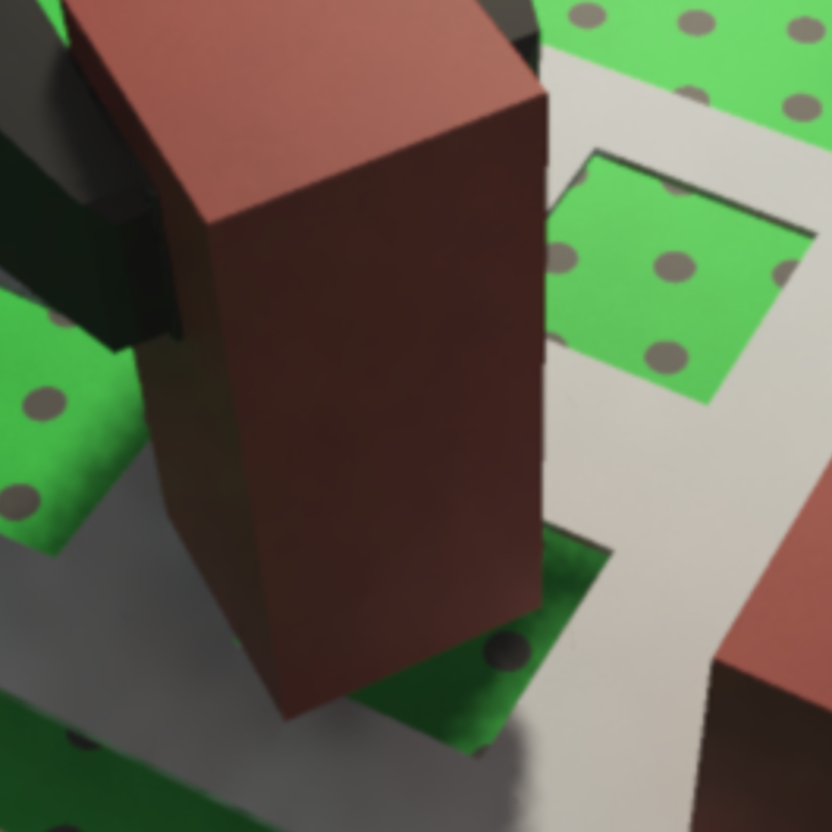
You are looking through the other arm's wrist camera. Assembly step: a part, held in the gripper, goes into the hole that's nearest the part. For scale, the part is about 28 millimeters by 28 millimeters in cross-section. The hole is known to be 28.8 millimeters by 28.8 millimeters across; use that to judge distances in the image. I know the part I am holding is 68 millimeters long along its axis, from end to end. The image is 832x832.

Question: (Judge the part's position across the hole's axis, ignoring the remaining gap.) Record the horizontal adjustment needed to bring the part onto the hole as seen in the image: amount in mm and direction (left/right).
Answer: 7.2 mm right
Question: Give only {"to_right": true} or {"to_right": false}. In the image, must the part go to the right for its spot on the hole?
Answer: {"to_right": true}
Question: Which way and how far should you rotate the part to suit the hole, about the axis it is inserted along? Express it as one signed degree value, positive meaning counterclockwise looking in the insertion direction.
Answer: +33°
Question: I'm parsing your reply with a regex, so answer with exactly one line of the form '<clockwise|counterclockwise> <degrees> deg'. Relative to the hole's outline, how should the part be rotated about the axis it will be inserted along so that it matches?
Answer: counterclockwise 33 deg
